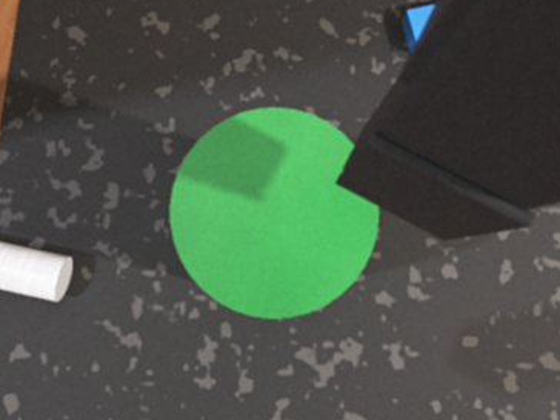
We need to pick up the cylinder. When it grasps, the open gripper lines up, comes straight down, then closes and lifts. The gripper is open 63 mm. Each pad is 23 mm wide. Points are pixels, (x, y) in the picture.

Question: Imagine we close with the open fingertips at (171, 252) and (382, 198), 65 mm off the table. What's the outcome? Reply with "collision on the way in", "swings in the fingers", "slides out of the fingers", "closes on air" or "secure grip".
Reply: secure grip
